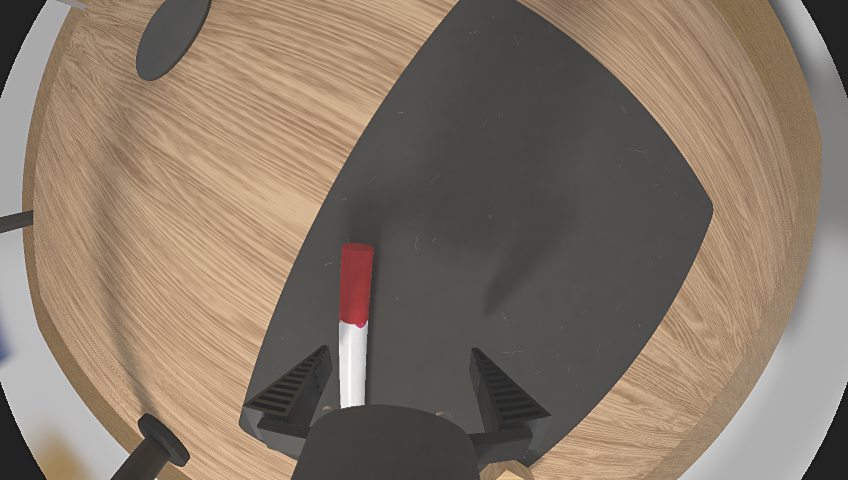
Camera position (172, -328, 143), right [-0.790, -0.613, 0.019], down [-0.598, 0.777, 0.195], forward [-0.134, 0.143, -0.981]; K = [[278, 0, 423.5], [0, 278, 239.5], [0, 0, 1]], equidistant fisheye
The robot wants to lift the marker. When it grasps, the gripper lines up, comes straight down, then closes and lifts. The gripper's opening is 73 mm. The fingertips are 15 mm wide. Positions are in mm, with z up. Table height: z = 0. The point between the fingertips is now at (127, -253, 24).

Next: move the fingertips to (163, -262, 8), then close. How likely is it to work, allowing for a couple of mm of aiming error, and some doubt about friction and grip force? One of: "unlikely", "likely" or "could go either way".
likely

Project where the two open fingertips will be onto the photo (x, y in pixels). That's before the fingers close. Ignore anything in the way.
(293, 294) and (423, 298)

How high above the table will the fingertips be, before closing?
8 mm
